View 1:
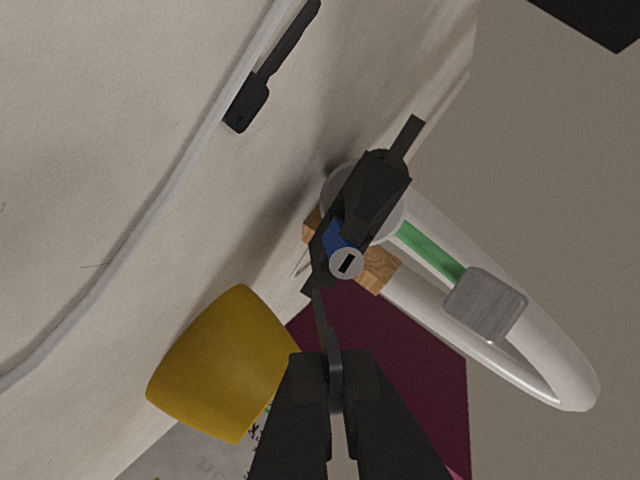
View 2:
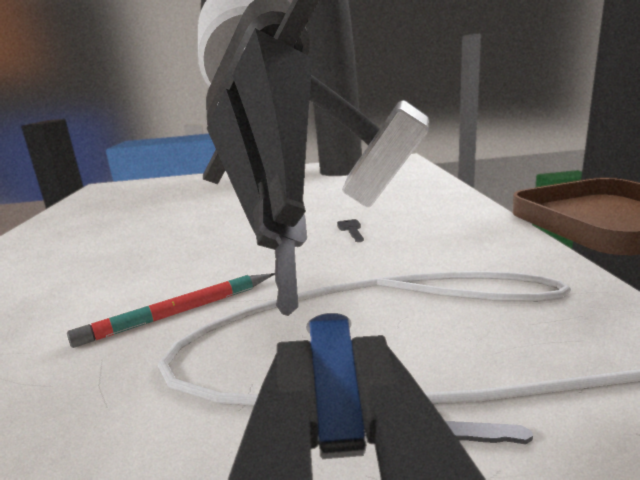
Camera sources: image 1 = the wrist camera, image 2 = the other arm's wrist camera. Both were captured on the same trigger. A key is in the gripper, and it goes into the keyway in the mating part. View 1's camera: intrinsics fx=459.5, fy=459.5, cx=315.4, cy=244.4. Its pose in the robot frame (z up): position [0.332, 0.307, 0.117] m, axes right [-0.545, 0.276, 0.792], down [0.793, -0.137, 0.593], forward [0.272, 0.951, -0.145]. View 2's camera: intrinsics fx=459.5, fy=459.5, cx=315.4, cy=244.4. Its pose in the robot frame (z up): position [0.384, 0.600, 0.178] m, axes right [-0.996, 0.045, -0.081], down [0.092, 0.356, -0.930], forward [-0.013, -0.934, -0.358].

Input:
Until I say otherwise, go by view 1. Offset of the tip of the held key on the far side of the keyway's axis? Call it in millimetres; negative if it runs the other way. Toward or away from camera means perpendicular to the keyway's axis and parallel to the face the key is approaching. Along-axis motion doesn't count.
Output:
2.9

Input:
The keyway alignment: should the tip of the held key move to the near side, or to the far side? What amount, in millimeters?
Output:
2.9 mm to the near side

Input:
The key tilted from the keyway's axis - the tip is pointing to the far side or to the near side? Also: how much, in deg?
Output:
0°

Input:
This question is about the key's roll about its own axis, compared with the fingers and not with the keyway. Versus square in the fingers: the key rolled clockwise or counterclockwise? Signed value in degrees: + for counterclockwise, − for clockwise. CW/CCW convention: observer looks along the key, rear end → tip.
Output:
0

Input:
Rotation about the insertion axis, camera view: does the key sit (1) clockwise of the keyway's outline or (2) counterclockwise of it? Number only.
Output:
2

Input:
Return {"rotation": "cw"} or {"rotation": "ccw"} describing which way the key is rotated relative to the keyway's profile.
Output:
{"rotation": "ccw"}
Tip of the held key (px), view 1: [315, 294]
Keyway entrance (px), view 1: [346, 263]
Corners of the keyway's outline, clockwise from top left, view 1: [349, 252], [355, 256], [344, 273], [337, 270]
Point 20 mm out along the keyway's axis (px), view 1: [356, 287]
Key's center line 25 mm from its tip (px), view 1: [323, 332]
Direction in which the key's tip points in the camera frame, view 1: [-0.11, -0.39, 0.92]
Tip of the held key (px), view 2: [286, 313]
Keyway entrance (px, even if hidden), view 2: [328, 325]
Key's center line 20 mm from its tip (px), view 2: [285, 267]
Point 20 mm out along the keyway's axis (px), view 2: [323, 274]
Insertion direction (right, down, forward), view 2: [0.08, 0.73, -0.67]
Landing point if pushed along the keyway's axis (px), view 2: [288, 342]
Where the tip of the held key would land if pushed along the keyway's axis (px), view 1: [312, 280]
